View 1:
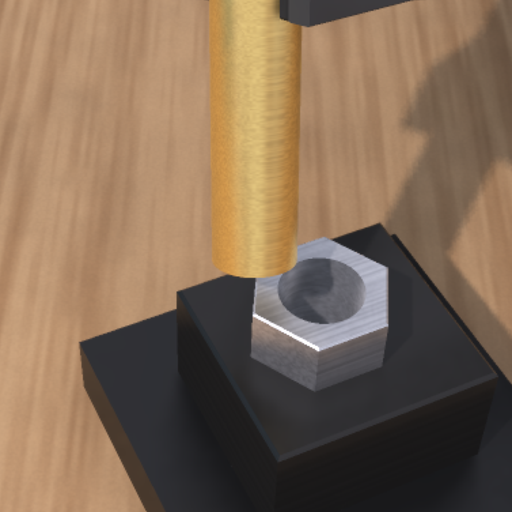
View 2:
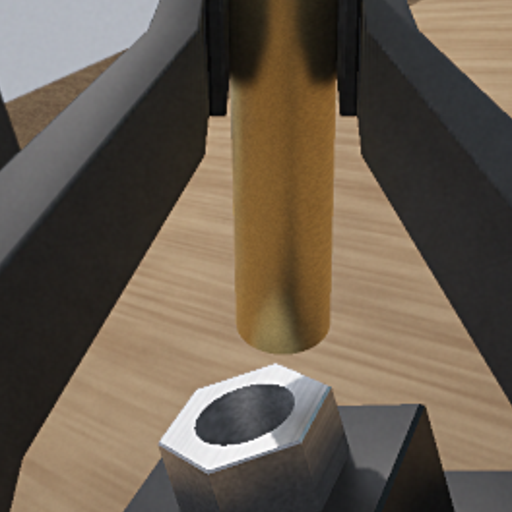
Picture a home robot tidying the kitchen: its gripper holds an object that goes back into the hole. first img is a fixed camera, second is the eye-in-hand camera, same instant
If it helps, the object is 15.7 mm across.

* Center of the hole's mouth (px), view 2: (244, 413)
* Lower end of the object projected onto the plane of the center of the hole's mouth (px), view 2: (297, 369)
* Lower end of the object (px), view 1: (254, 258)

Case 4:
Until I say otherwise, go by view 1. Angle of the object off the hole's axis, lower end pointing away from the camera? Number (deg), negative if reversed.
-21
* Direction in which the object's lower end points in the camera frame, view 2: [0.00, 0.88, 0.47]

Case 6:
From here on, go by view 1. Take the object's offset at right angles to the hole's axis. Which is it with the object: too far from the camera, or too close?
Too close to the camera, 2 mm.

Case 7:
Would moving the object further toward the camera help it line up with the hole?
No
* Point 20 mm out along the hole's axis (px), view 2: (209, 303)
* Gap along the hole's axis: 9 mm
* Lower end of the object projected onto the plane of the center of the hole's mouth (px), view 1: (253, 292)
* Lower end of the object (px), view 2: (283, 321)
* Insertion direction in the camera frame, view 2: [0.27, 0.94, 0.23]

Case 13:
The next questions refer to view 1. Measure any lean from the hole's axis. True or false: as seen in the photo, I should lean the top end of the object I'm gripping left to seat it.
False
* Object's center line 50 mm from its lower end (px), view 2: (283, 57)
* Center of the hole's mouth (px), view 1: (321, 290)
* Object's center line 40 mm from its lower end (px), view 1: (255, 45)
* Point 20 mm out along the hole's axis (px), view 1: (329, 214)
